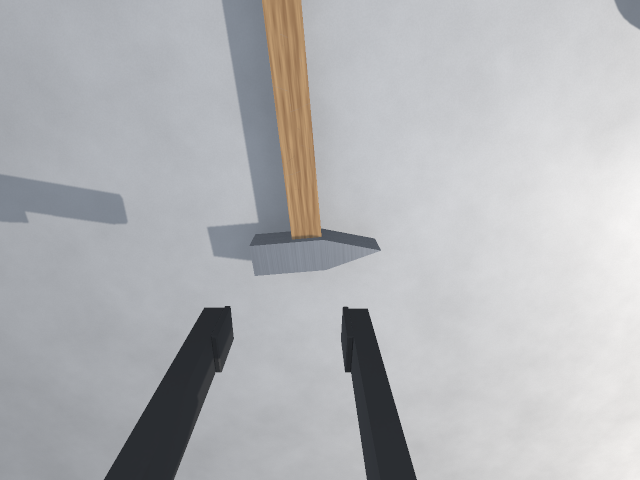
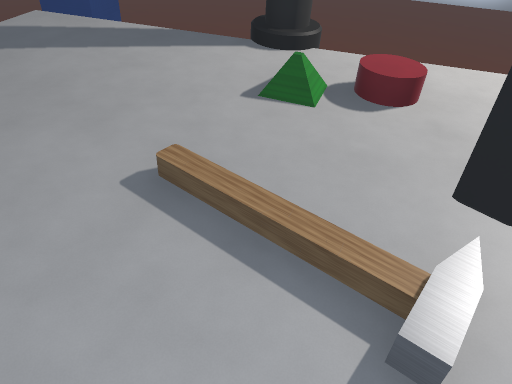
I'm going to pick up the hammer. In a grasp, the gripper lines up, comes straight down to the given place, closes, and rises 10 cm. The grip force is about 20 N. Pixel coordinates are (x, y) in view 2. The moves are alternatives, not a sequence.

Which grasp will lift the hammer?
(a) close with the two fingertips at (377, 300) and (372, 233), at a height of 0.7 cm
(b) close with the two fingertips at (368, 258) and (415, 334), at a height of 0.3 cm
(a)

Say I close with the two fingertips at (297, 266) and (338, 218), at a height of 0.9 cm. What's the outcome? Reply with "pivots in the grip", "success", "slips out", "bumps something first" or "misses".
success

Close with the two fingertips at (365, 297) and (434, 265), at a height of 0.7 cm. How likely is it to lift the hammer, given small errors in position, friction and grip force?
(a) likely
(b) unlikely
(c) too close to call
c
